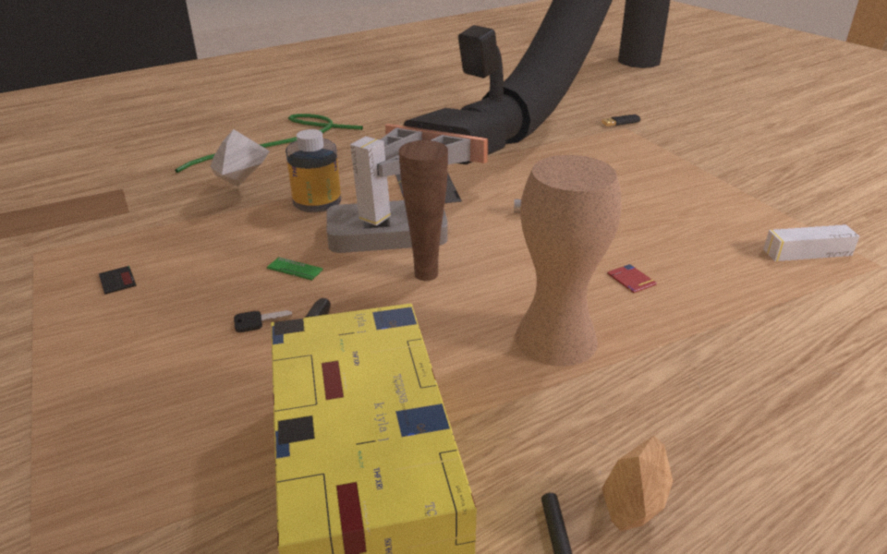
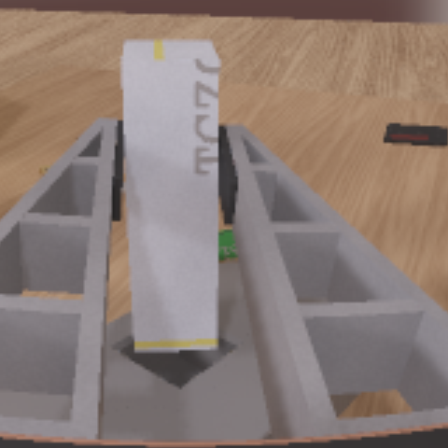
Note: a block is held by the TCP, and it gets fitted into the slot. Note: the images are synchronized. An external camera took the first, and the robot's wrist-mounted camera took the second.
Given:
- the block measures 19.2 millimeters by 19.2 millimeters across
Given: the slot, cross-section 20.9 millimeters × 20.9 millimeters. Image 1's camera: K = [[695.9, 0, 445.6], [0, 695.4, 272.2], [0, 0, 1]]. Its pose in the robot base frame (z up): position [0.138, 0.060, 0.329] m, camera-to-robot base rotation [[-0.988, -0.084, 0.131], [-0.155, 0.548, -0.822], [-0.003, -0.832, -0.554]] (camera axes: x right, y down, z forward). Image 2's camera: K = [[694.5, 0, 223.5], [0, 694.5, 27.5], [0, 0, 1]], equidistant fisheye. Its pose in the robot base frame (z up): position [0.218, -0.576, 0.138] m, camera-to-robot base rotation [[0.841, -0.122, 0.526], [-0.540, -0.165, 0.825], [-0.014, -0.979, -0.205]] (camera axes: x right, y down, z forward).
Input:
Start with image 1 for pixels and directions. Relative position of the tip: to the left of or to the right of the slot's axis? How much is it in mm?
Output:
Left, 0.7 mm
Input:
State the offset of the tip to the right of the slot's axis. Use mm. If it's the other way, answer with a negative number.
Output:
-0.7
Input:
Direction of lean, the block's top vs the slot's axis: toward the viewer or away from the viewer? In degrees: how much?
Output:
0 degrees
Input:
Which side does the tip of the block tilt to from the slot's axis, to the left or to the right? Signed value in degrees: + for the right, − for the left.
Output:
2
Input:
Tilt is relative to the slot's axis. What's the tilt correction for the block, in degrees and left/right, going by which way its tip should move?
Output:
2° left
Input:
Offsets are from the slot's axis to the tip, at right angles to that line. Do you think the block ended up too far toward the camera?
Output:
Yes
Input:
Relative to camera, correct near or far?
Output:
Far
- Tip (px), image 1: [375, 217]
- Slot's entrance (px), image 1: [376, 221]
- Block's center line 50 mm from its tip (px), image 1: [369, 164]
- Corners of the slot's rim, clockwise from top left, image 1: [363, 216], [387, 214], [388, 226], [364, 227]
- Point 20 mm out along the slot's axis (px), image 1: [374, 200]
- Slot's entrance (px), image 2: [177, 345]
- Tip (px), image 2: [174, 327]
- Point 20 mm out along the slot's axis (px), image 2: [173, 278]
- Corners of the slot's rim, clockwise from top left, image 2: [117, 346], [176, 311], [237, 342], [179, 383]
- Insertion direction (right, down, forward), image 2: [0.01, 0.98, 0.20]
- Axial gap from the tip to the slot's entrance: 4.3 mm
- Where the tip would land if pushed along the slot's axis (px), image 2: [174, 341]
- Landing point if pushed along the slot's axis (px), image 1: [375, 222]
